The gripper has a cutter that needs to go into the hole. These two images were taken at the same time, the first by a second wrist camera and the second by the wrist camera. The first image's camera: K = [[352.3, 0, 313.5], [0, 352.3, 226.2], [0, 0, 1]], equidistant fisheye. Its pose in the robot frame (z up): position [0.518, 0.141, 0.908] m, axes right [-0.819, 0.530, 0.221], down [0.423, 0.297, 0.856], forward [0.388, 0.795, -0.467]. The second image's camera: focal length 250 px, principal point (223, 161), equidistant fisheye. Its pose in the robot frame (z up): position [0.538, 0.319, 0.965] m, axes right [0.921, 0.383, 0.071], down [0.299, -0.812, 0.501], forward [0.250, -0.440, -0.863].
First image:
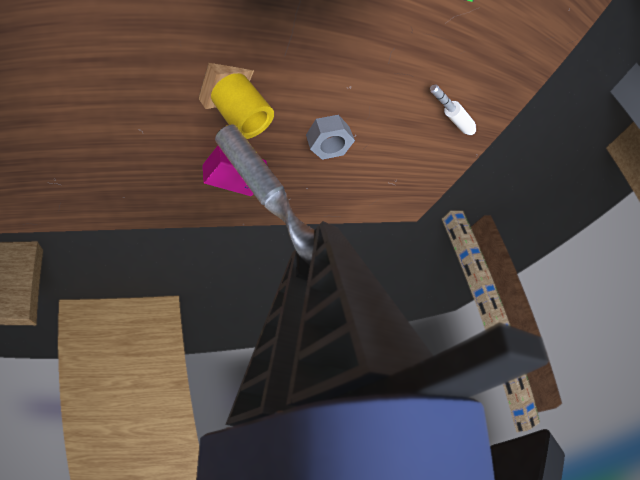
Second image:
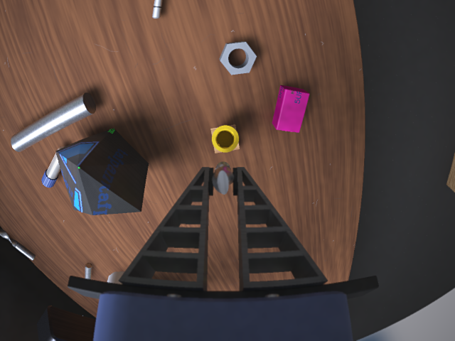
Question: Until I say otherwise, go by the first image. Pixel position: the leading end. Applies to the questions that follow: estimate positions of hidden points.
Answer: (225, 132)

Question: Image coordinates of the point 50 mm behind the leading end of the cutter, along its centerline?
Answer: (291, 220)

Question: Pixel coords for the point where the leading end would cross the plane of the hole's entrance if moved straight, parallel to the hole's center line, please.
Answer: (218, 122)

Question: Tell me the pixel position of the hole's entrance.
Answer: (255, 123)

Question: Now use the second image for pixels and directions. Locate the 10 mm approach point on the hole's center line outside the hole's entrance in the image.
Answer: (225, 138)

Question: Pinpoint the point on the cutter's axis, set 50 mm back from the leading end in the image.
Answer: (223, 174)

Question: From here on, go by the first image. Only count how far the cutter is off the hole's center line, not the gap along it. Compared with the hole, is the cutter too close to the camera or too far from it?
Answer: Too close

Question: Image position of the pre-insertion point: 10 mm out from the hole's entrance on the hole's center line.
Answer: (265, 137)

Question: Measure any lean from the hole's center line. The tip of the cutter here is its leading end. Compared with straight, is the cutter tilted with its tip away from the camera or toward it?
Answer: It's tilted with its tip toward the camera.

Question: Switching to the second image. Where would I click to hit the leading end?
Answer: (223, 168)

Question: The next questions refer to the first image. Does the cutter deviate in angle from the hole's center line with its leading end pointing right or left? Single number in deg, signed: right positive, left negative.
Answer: -1

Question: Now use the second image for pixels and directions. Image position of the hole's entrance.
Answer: (225, 138)

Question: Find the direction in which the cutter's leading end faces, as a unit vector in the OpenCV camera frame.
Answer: [0.00, -0.05, 1.00]

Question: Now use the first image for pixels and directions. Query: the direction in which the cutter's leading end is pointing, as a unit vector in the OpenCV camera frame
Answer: [-0.60, -0.78, 0.19]

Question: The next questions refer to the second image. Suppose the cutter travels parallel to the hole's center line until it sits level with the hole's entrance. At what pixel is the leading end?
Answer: (223, 167)

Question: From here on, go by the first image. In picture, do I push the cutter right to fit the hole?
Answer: Yes
